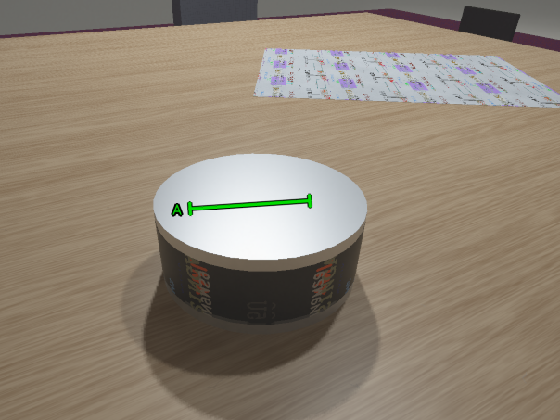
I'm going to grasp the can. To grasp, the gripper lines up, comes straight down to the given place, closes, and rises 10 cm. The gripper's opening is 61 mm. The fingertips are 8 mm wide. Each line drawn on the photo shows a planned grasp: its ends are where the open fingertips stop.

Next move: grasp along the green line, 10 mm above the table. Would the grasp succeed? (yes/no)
no
